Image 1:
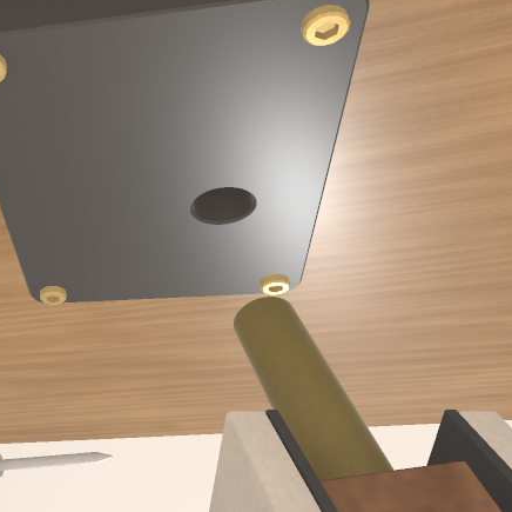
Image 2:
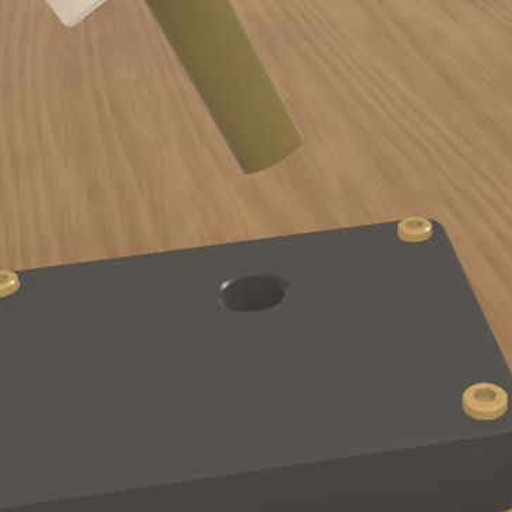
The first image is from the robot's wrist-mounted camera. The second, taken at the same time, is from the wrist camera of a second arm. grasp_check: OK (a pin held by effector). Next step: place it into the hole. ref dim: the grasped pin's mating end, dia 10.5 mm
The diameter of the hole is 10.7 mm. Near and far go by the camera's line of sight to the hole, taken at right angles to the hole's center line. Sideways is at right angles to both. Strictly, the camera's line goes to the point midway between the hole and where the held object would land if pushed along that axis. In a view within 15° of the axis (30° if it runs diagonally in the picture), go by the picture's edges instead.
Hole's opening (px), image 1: (223, 206)
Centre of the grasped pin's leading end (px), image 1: (264, 320)
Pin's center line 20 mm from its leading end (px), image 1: (313, 409)
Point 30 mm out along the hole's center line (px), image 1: (249, 359)
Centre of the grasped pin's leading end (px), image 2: (272, 155)
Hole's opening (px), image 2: (253, 291)
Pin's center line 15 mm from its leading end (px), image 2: (221, 61)
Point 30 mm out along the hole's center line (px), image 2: (224, 108)
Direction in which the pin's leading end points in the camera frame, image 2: [0.45, 0.75, 0.49]
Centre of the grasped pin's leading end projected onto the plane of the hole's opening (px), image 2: (287, 272)
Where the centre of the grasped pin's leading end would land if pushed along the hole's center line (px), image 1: (245, 223)

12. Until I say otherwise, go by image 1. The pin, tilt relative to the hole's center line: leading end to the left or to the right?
Left

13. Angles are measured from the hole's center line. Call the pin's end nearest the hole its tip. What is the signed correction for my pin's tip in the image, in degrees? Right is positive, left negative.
12°

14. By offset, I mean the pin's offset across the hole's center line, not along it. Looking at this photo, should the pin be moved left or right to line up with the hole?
It should be moved left.

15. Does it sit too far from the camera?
Yes.

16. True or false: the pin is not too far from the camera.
False

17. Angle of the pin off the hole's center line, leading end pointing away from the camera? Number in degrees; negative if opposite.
20

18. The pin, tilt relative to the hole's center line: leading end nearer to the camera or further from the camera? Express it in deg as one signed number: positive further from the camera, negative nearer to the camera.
20

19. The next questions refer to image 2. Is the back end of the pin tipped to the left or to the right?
left

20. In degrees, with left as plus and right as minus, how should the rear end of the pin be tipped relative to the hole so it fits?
-21°
